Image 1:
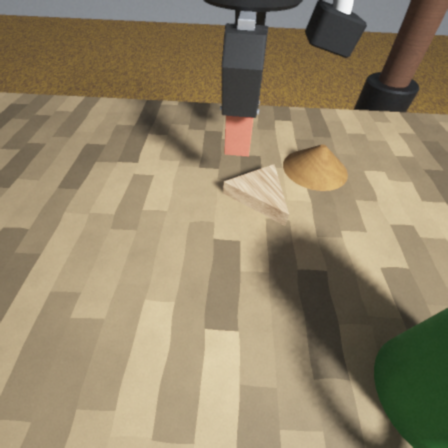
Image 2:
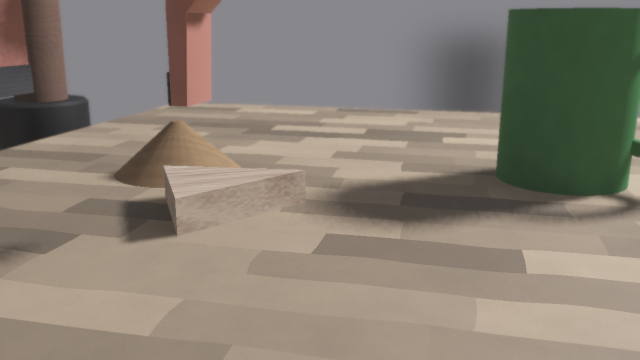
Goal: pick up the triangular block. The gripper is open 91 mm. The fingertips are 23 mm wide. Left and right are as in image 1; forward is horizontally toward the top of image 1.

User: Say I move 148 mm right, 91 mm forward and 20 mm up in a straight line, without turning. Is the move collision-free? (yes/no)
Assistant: yes
